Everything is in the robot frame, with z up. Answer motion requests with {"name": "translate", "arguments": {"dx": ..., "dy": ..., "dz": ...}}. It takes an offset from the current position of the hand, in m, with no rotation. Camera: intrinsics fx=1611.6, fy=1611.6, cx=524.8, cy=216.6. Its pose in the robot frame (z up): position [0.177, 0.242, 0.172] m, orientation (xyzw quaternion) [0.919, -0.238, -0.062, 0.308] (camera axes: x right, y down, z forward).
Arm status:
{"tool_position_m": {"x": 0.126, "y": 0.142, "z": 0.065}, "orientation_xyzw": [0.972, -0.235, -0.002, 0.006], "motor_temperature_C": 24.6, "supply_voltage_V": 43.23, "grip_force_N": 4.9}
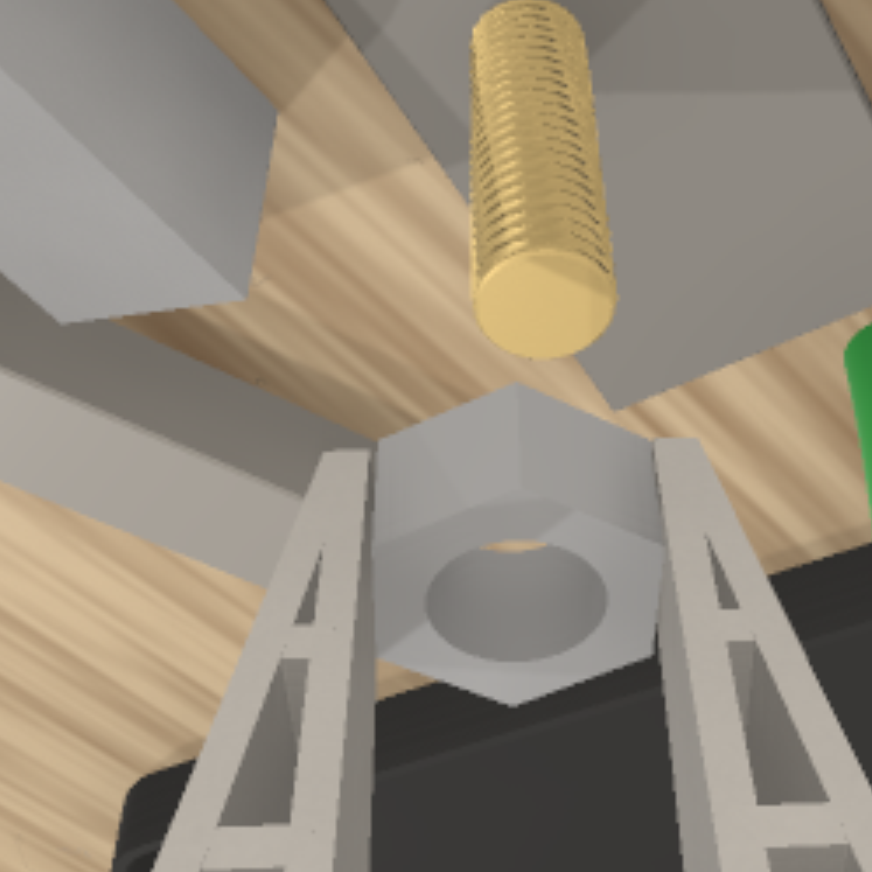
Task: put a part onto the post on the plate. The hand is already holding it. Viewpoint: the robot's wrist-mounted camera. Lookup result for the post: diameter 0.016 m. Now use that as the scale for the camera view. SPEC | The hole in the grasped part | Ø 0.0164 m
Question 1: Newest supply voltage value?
43.23 V

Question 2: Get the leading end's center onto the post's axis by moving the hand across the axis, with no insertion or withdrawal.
{"name": "translate", "arguments": {"dx": 0.005, "dy": 0.001, "dz": 0.000}}

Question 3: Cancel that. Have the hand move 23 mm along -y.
{"name": "translate", "arguments": {"dx": 0.000, "dy": -0.023, "dz": 0.000}}
